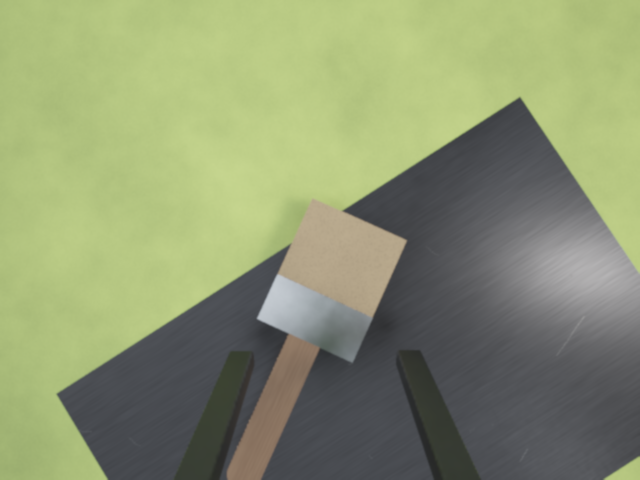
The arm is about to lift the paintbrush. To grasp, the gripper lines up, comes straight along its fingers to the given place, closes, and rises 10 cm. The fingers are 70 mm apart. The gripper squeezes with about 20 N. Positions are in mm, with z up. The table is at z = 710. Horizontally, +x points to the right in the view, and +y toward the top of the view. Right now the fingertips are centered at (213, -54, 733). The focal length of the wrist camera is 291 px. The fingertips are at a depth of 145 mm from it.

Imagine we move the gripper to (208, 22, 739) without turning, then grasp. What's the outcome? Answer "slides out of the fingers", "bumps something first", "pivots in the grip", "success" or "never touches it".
never touches it
